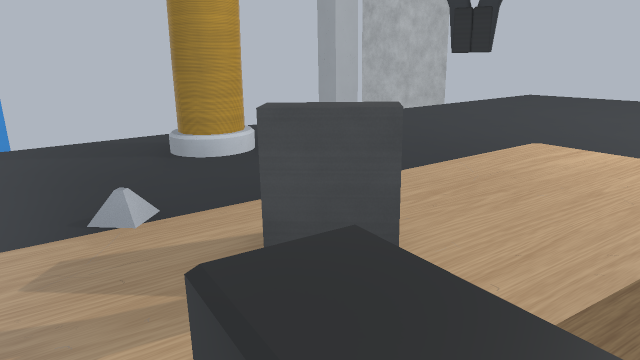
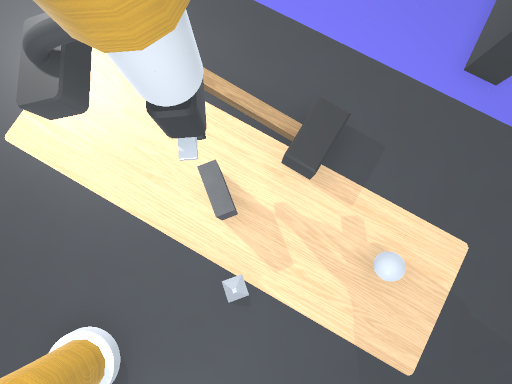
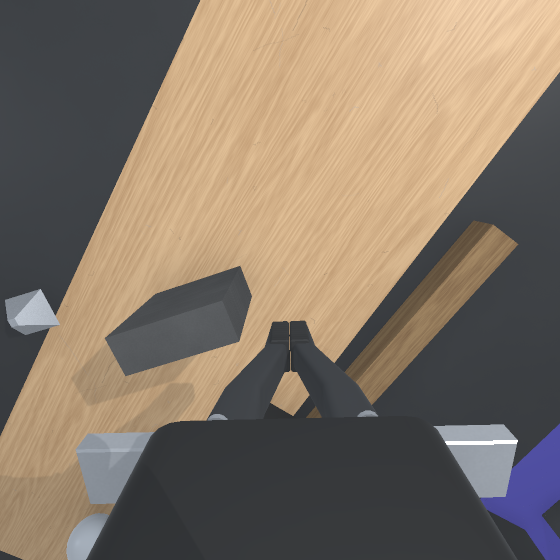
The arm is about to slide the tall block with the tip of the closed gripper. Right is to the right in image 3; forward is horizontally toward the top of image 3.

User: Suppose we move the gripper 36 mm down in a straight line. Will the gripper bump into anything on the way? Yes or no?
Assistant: No
